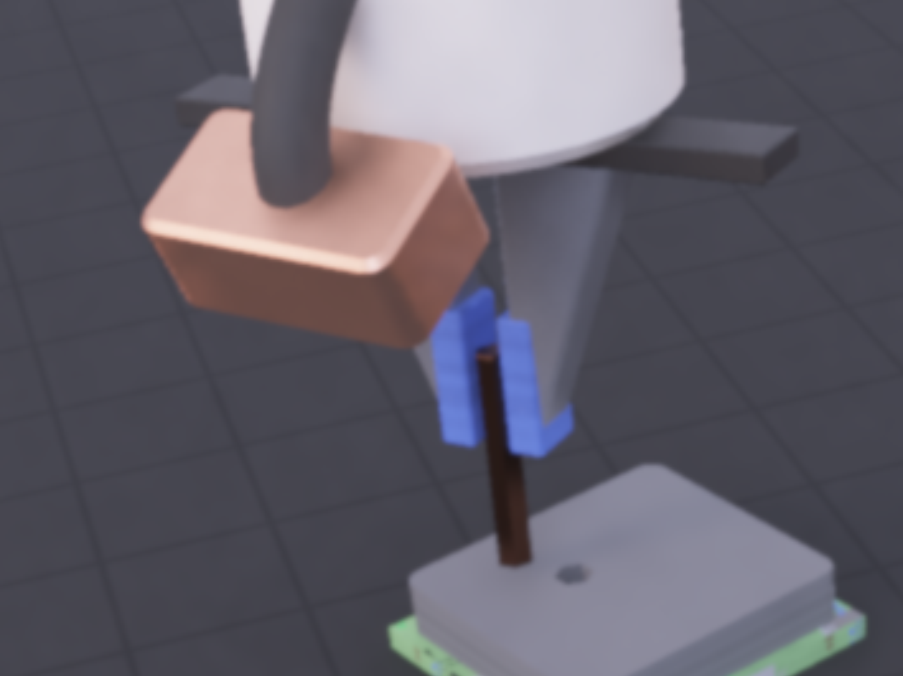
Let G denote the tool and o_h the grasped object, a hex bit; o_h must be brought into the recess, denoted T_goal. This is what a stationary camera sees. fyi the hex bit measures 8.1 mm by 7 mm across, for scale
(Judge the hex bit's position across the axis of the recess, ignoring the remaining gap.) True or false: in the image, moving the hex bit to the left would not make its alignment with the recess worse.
False

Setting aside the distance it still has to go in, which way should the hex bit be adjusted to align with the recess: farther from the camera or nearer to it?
Nearer

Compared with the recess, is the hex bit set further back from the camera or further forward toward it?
Further back

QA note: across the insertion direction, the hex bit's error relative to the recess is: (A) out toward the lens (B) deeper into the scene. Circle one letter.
B

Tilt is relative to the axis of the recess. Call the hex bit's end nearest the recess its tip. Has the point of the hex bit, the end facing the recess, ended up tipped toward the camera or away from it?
Toward the camera
